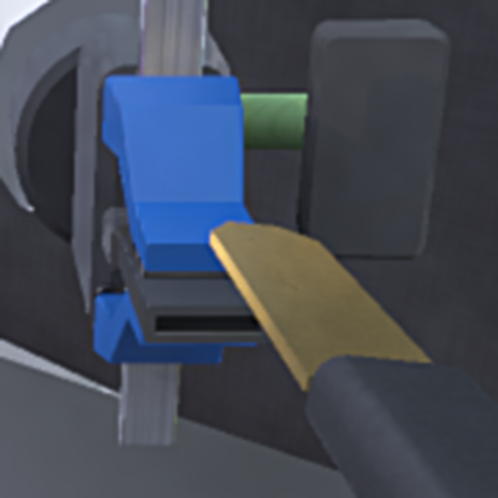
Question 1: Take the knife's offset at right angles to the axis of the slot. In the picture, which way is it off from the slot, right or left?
right
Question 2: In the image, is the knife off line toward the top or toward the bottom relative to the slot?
Toward the top
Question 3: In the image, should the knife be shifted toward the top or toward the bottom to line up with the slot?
Toward the bottom
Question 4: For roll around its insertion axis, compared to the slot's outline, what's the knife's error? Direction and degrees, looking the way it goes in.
Clockwise 6.1°
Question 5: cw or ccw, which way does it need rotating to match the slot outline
ccw
